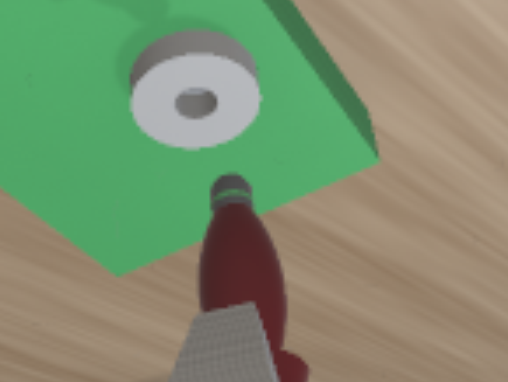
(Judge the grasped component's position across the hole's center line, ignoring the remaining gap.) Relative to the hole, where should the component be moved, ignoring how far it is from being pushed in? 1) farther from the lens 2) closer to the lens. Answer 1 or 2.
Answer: 1

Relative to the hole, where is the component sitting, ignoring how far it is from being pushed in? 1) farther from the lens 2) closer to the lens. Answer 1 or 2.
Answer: 2

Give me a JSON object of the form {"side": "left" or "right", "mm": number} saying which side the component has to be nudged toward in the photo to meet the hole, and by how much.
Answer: {"side": "left", "mm": 3.6}
